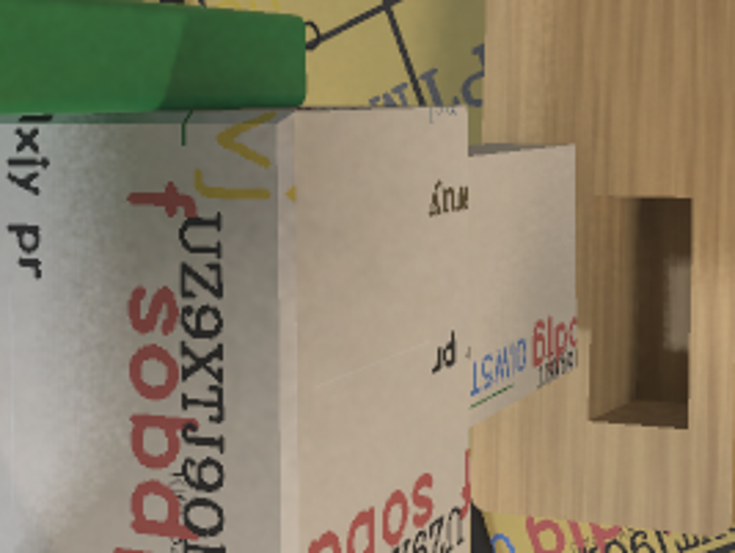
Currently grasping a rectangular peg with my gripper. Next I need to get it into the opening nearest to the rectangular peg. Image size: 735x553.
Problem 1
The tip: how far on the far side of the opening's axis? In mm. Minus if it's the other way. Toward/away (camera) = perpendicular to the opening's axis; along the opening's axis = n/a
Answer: 13

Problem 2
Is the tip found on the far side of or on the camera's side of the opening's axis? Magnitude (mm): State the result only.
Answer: Far side, 13 mm

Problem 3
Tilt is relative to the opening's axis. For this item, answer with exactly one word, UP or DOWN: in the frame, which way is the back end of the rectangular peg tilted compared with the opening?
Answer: DOWN

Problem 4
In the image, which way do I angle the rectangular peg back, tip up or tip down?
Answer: Tip down

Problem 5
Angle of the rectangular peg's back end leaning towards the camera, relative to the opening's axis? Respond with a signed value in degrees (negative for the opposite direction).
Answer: -1.0

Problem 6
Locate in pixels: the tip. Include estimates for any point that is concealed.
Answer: [534, 253]

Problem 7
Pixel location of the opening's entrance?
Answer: [640, 310]

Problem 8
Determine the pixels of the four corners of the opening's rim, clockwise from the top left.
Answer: [593, 195], [693, 197], [688, 429], [587, 421]

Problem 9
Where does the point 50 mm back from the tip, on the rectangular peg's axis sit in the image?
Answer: [378, 301]

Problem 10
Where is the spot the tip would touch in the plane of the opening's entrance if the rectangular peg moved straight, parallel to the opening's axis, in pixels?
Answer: [561, 250]

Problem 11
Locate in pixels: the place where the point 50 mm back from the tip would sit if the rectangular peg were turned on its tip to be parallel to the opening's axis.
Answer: [379, 267]
